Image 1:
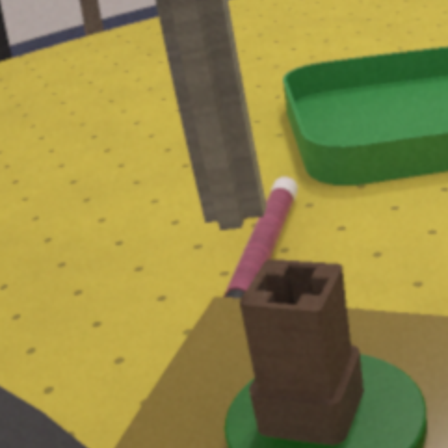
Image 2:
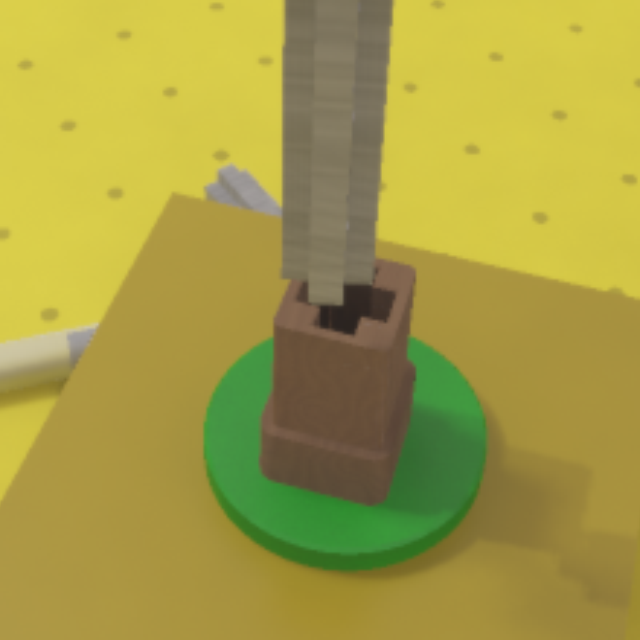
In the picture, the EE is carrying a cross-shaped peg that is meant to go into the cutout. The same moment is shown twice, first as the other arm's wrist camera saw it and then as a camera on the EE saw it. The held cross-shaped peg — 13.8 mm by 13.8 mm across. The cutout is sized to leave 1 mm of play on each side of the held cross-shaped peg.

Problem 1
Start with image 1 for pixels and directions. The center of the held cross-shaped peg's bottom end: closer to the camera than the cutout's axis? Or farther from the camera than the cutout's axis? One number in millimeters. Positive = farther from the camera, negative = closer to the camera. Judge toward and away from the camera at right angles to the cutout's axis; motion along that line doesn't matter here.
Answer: 5
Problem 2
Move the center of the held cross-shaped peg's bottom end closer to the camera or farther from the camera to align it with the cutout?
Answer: Closer
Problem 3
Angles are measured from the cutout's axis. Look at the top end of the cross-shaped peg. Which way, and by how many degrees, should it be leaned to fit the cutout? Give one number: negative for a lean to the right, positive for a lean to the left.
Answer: -3°
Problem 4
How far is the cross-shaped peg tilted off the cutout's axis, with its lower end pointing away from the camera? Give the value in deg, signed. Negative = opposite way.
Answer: -1
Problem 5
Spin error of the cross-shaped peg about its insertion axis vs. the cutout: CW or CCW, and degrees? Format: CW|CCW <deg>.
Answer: CCW 13
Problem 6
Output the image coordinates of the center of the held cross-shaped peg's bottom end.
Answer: (236,215)
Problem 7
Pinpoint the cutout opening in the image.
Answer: (291,283)
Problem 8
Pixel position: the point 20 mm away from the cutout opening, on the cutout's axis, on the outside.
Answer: (281,208)
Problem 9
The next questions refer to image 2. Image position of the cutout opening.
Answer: (346,295)
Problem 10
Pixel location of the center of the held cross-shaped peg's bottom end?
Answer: (328,270)
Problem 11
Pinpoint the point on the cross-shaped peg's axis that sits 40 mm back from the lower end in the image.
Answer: (336,72)
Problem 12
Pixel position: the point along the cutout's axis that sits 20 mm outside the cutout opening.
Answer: (352,208)
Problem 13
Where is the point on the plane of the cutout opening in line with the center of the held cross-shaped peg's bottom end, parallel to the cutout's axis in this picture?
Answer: (323,344)
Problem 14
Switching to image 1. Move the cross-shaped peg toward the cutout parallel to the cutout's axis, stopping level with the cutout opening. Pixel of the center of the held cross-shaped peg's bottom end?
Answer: (247,278)
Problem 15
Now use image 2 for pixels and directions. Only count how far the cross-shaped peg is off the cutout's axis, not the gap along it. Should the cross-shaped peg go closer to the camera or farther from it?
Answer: Farther
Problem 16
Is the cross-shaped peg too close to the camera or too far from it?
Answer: Too close
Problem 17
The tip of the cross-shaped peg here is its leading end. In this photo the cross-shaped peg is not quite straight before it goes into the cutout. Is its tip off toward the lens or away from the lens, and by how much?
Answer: Away from the lens, 3°
